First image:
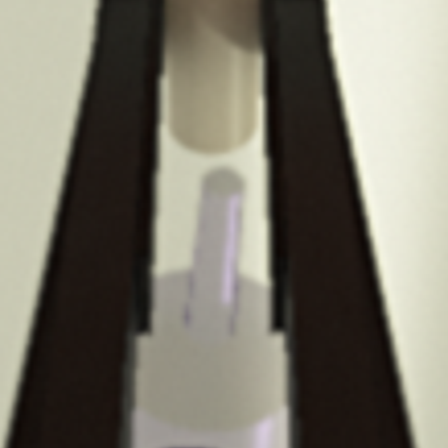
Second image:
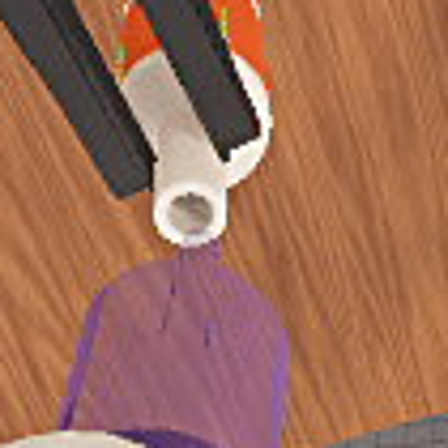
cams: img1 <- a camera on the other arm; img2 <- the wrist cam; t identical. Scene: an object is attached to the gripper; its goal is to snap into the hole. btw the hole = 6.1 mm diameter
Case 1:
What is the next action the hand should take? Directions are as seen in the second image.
Tilt the object's back end 5° right, pivoting on its tip. Move the object 1 mm left. Then guide it straight in.
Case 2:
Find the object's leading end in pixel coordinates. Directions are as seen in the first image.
(223, 181)
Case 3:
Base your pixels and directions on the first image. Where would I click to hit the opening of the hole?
(212, 121)
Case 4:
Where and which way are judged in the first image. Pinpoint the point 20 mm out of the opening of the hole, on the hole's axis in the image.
(212, 261)
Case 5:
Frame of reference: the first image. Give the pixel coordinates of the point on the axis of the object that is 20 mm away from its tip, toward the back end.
(210, 319)
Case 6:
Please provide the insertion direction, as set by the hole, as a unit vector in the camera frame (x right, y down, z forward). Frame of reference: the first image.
[0.00, -0.84, -0.54]
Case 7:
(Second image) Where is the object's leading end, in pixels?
(199, 243)
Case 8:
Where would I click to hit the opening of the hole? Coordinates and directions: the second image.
(190, 214)
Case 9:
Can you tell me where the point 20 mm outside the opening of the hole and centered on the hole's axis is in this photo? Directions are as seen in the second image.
(190, 294)
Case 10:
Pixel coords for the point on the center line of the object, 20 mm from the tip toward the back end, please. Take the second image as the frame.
(186, 329)
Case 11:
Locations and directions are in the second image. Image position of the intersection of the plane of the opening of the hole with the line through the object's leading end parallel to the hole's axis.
(199, 211)
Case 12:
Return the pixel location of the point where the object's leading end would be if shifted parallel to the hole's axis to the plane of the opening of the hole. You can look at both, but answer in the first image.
(224, 120)
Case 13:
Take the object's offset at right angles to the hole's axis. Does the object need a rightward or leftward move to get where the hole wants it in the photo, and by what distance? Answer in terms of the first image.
Leftward, 1 mm
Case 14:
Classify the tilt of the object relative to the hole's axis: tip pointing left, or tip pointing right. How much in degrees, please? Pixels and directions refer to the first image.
4° right
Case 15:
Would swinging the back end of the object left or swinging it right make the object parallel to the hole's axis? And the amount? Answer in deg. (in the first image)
4° right
